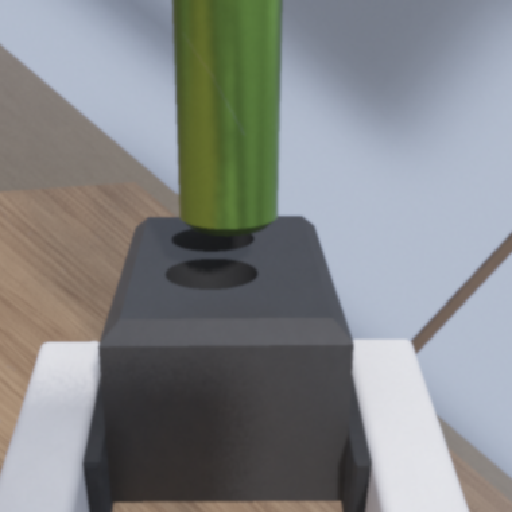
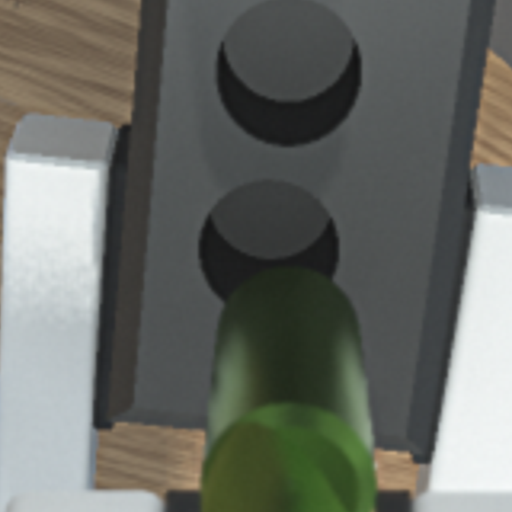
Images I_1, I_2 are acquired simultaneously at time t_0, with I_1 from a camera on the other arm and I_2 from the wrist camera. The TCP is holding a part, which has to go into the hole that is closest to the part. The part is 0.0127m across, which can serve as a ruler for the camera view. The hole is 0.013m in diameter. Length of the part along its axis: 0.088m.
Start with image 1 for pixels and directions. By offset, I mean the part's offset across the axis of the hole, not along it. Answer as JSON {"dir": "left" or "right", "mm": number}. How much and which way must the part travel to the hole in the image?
{"dir": "left", "mm": 2}
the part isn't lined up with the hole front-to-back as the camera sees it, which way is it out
forward, toward the camera
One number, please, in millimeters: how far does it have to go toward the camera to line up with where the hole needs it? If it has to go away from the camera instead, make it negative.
-5 mm
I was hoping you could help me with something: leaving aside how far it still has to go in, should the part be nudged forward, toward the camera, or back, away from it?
back
